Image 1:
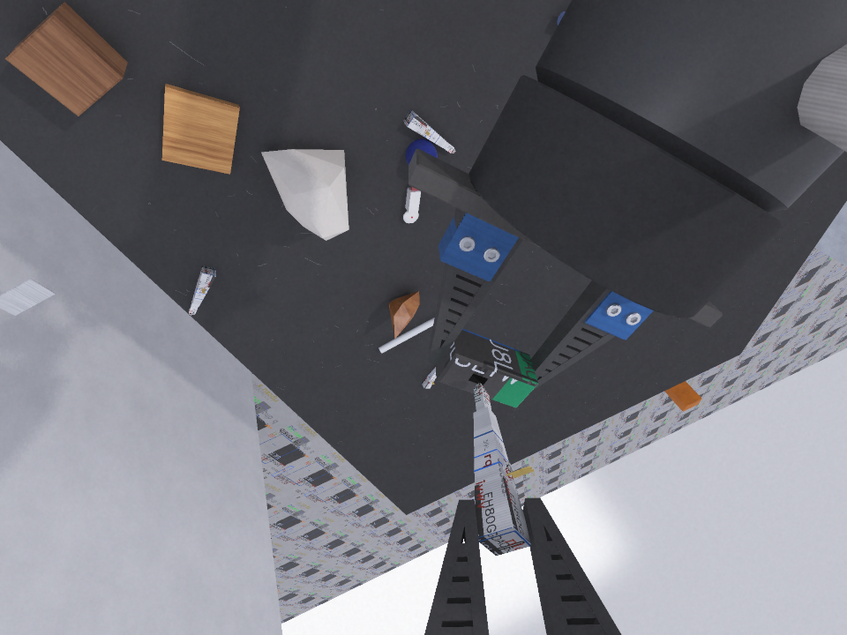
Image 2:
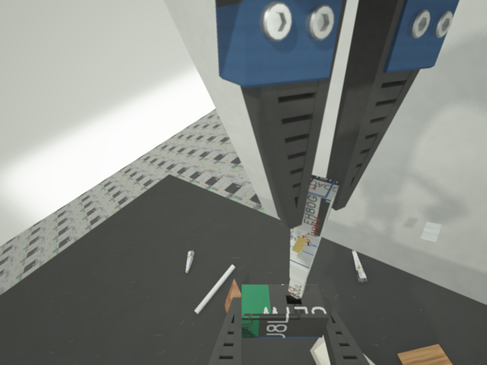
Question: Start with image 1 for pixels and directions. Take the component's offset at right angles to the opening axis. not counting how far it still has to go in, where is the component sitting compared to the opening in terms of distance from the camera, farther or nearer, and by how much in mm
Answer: nearer, 0.6 mm
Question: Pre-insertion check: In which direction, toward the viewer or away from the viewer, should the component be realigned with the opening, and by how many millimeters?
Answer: Away from the viewer, 0.6 mm
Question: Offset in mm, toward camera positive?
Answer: 0.6 mm
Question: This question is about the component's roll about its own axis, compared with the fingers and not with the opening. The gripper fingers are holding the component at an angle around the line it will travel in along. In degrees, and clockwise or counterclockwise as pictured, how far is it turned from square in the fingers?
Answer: 31 degrees, counterclockwise
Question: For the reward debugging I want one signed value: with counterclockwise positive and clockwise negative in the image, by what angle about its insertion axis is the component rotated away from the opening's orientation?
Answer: -31°
